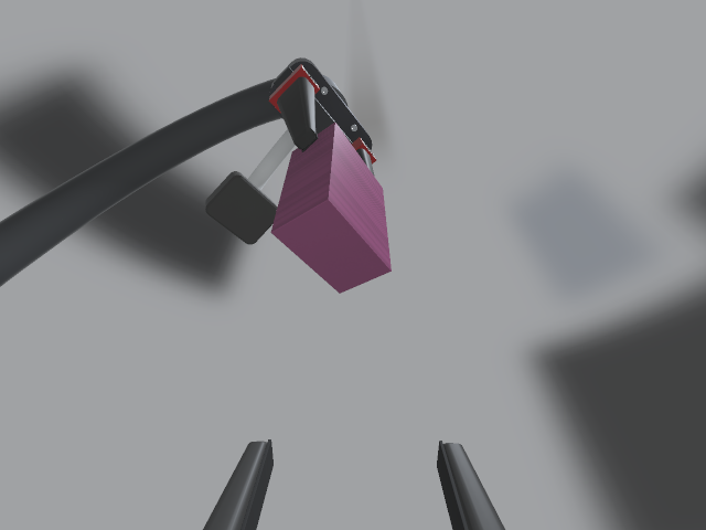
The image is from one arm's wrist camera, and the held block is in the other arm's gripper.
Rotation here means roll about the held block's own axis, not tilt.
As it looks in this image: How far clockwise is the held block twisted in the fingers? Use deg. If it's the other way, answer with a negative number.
4.8

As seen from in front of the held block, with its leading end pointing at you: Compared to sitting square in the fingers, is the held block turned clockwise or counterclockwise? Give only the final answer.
Clockwise

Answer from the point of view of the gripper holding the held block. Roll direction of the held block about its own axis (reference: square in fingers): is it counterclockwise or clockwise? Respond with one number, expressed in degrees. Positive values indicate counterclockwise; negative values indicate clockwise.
4.8

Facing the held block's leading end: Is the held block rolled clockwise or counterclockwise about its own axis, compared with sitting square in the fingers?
Clockwise
